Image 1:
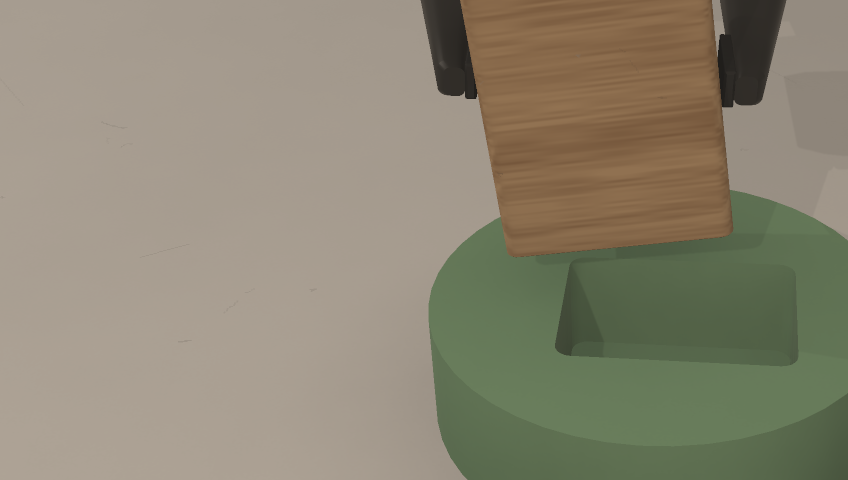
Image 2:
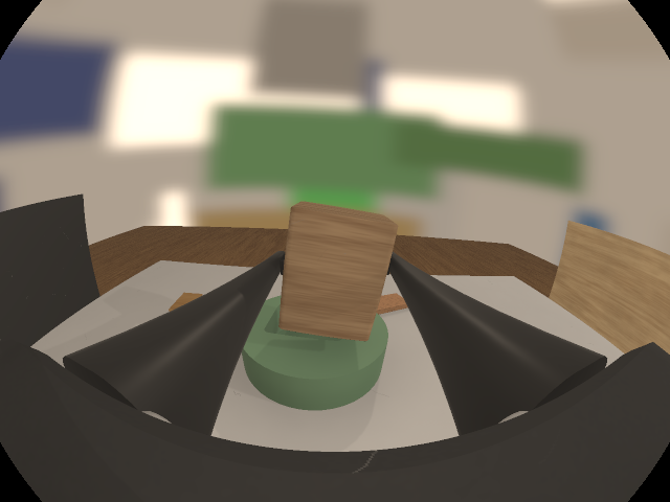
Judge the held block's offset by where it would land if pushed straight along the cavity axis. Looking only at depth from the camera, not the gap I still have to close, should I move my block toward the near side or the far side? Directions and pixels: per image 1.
Toward the near side.
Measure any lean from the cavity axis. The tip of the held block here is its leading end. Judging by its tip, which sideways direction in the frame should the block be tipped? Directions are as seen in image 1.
Left
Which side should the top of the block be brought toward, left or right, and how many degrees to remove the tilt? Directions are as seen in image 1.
Right, 6.3°
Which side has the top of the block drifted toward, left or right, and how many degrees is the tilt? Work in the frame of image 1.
Left, 6.3°
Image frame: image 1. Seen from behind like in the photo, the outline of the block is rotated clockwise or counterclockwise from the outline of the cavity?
counterclockwise
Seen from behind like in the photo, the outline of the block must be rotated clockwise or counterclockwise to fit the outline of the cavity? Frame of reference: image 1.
clockwise
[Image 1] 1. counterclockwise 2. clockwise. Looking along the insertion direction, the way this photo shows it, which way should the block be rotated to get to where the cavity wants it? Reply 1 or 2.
2
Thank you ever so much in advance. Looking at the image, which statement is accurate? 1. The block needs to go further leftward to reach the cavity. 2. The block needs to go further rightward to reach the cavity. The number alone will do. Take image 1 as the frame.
2
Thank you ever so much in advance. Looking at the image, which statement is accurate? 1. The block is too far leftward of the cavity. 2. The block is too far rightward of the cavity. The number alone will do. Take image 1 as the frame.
1
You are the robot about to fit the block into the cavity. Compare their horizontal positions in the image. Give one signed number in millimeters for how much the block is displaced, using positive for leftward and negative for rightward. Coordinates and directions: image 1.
+13.3 mm
